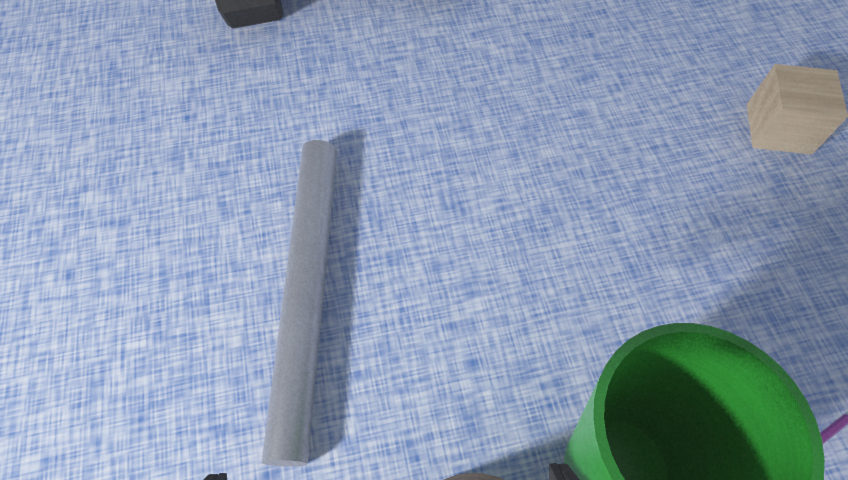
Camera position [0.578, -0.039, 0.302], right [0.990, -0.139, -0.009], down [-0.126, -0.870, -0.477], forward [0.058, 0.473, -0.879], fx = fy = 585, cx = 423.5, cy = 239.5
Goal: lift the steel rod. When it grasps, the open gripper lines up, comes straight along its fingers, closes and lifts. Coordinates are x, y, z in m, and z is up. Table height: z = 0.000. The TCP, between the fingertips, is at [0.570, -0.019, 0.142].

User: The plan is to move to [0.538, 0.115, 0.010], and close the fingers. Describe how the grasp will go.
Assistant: It's held firmly, and lifts cleanly.

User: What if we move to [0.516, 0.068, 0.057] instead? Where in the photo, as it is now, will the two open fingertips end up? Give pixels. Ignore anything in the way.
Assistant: [168, 313] and [351, 308]

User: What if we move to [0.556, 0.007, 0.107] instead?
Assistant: [219, 415] and [469, 408]

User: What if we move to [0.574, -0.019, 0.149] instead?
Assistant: [239, 474] and [572, 464]
